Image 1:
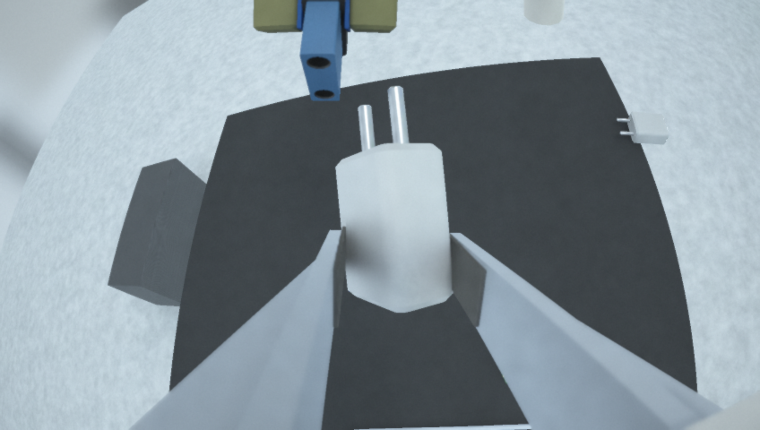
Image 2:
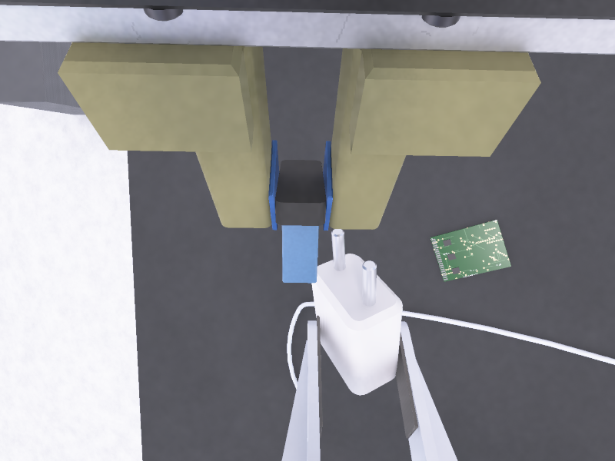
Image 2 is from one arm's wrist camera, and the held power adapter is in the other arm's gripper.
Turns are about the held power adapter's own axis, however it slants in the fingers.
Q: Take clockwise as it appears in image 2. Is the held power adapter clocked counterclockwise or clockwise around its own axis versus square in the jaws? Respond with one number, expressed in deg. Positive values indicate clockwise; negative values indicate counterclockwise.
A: -26
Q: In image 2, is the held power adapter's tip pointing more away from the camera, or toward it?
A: toward
